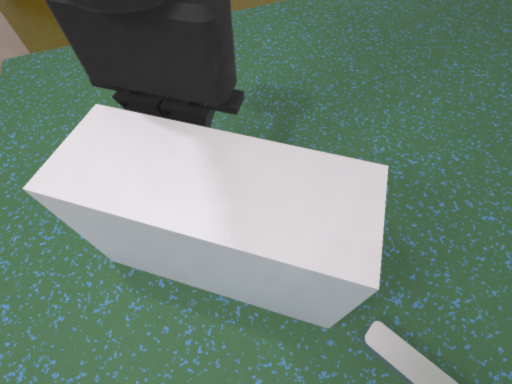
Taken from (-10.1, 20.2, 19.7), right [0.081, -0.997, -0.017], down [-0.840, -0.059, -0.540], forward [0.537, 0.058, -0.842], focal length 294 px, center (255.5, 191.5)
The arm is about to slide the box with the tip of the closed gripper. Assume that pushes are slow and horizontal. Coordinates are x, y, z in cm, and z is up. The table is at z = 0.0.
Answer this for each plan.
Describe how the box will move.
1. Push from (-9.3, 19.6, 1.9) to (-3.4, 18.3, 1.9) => It slides, and turns counterclockwise by about 25° (seen from above).
